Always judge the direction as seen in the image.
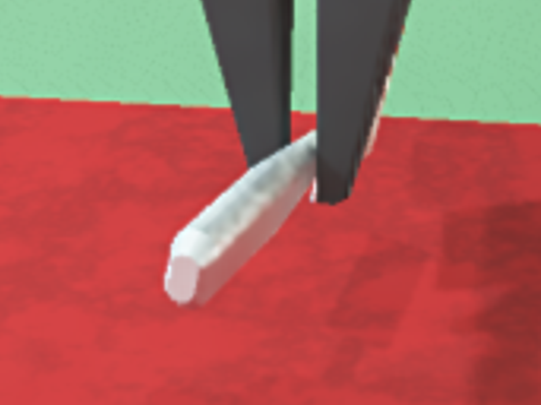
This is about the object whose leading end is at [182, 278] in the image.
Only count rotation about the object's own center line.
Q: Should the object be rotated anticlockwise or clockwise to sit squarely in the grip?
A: Anticlockwise
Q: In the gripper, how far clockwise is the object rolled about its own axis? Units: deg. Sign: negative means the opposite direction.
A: 15
